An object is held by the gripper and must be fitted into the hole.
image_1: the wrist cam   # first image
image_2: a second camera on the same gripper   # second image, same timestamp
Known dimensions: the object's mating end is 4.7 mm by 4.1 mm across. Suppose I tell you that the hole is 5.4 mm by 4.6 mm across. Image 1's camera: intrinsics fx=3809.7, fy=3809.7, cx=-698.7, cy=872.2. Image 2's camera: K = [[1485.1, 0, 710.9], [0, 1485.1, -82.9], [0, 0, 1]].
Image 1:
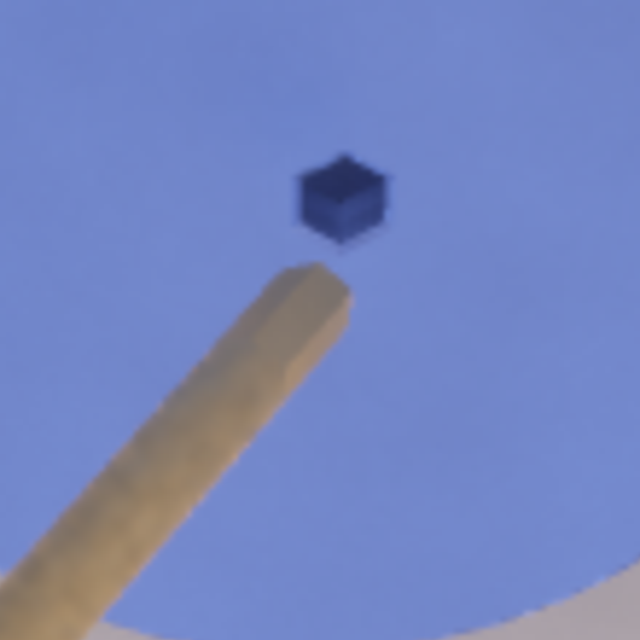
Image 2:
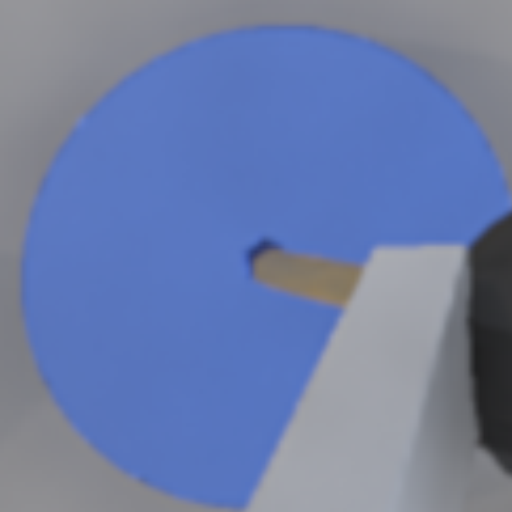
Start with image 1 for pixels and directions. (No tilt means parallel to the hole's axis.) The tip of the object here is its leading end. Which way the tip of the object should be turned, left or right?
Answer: It should be turned to the left.
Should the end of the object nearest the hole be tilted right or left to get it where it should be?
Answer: left
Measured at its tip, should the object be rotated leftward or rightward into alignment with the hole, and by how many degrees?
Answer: Leftward, 22°
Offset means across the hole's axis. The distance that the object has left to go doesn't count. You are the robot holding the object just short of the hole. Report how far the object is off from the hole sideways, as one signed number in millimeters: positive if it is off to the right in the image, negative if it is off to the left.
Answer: -1.6 mm
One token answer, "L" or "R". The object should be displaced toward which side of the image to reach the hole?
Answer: R
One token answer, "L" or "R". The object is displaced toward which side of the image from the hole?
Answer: L
